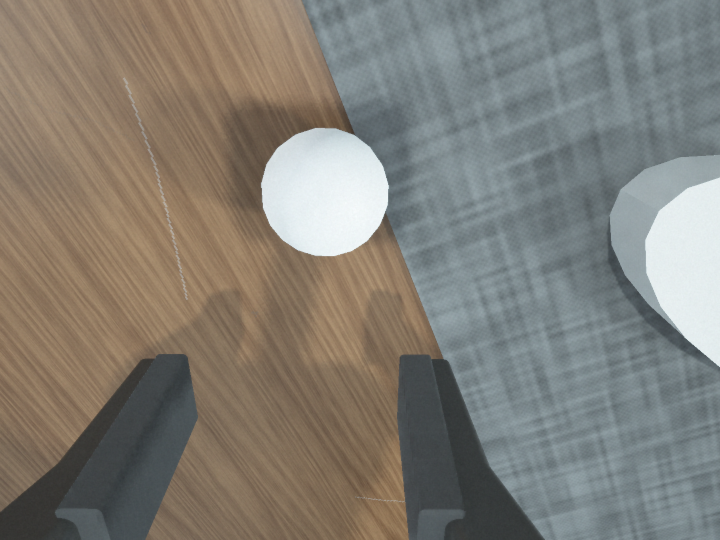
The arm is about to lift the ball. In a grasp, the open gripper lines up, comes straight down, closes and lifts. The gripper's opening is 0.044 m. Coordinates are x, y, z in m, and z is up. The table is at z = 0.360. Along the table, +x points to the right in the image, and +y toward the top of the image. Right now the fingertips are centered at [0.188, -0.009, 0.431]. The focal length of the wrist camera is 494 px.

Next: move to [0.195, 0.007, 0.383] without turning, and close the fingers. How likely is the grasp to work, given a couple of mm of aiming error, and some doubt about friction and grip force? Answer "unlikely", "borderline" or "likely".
borderline

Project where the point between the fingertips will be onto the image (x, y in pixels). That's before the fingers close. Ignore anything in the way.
[336, 237]

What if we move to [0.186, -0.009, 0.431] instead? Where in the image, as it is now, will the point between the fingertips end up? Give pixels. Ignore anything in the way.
[289, 385]

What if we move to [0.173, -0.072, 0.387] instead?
[277, 451]

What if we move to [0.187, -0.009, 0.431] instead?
[291, 387]
